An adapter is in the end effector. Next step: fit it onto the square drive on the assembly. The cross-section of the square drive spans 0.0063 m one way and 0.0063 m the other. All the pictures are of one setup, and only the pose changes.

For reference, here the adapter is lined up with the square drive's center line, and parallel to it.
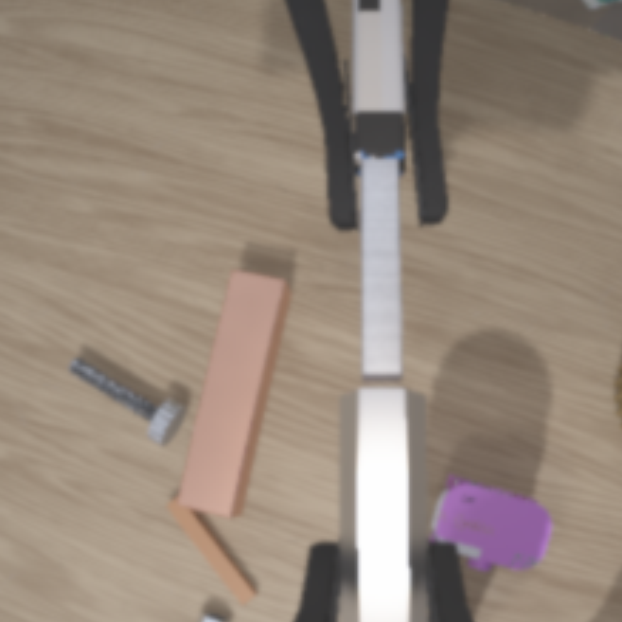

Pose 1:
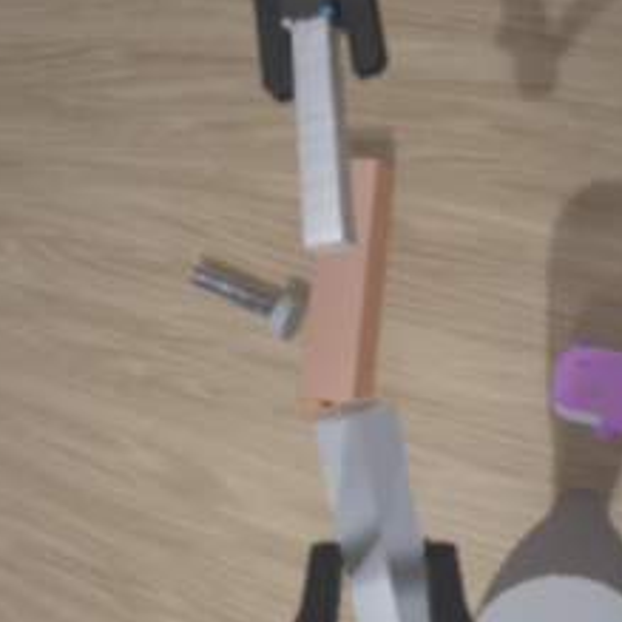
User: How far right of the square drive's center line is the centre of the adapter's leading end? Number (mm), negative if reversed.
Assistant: 1.4
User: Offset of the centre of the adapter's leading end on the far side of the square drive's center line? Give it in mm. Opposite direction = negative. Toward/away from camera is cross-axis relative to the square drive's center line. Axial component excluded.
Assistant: -0.2
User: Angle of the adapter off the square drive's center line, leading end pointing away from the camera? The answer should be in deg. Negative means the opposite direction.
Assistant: -13

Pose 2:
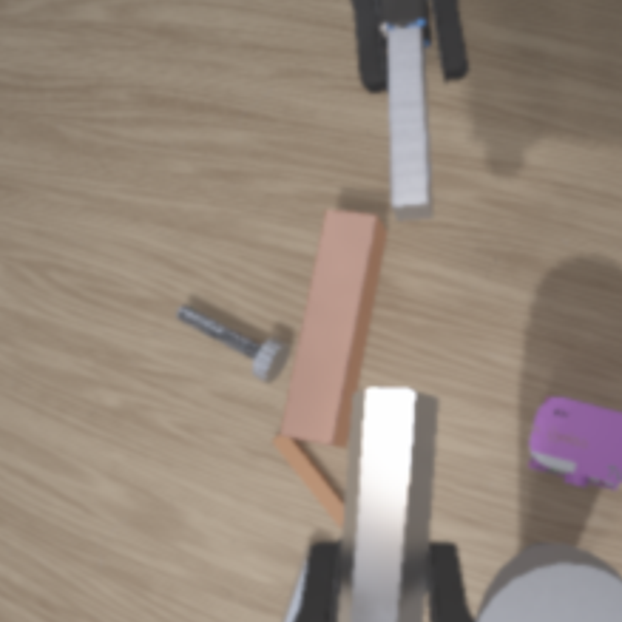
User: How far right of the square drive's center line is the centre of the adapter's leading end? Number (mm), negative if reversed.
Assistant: -3.4
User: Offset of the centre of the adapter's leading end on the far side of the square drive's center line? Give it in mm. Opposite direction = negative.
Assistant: -1.0
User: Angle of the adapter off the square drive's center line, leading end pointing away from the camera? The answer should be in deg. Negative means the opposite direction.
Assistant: -2

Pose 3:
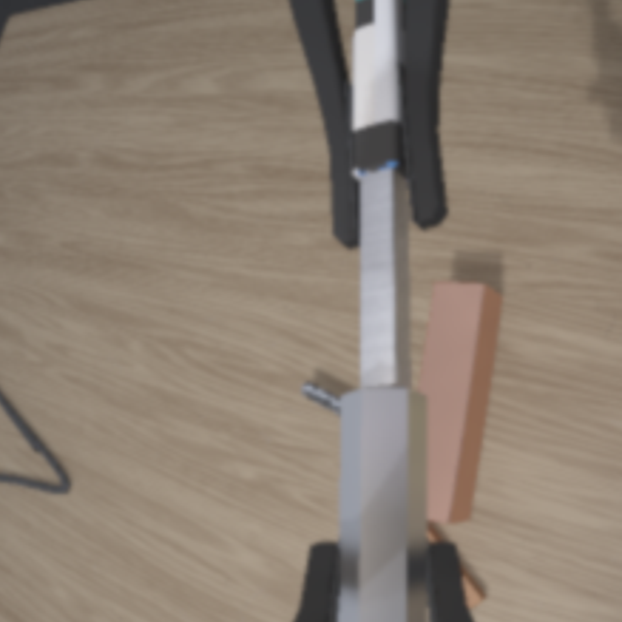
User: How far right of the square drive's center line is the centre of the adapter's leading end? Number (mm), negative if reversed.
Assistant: -0.3
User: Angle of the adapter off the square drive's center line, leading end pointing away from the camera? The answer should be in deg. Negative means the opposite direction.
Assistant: 0

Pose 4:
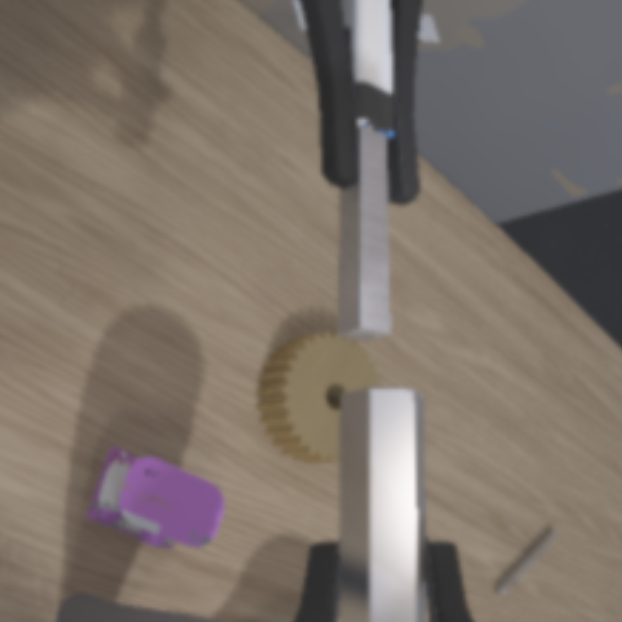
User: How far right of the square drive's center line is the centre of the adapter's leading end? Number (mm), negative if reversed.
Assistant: 2.9
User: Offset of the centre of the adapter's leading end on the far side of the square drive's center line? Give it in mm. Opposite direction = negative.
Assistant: -3.5
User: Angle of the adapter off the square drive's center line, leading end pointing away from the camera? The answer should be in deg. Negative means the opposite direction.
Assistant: 0

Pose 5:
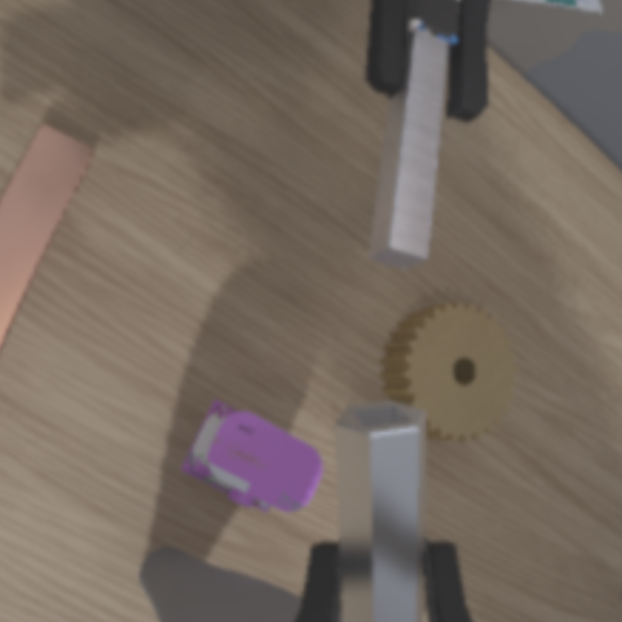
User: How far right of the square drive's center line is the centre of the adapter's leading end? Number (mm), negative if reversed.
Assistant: 0.3
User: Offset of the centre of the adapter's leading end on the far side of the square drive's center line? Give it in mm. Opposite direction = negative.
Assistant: 4.6
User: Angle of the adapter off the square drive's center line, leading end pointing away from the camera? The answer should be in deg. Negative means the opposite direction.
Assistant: -29

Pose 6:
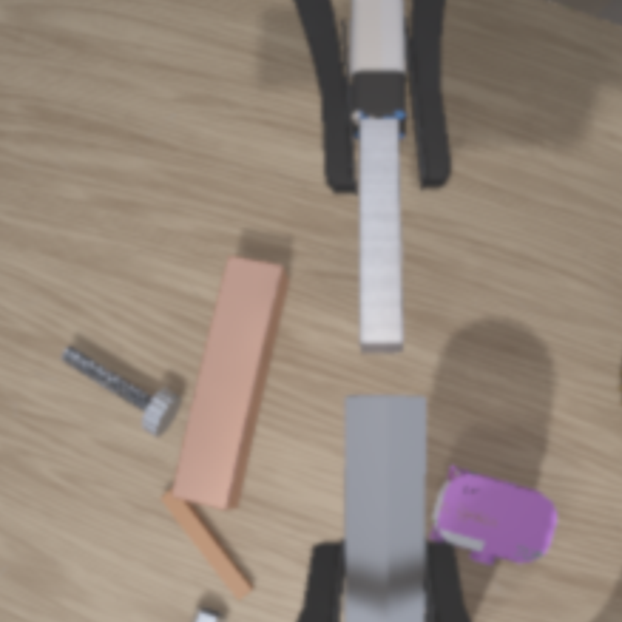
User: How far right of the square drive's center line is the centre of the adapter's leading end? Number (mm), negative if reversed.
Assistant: 0.3
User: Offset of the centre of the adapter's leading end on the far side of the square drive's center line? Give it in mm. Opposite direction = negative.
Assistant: 4.4
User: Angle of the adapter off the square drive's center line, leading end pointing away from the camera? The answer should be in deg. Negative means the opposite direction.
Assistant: -9

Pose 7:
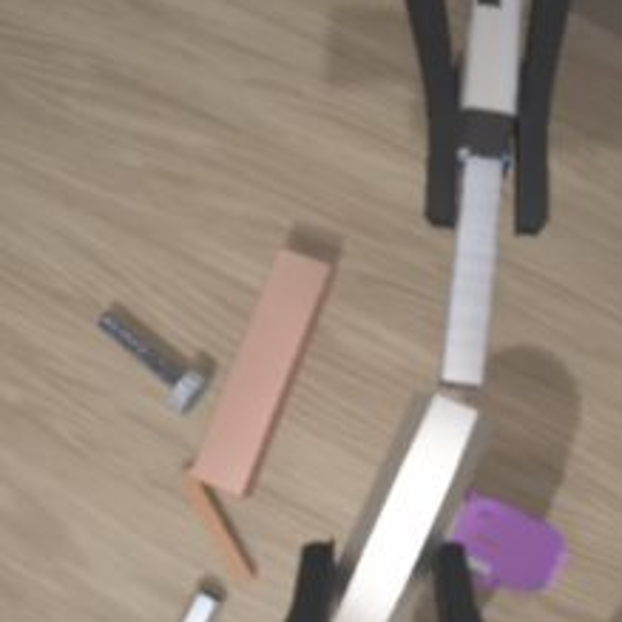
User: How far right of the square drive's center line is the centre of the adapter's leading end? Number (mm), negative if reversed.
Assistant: -0.4
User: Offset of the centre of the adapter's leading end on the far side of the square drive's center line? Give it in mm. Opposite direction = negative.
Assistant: 4.4
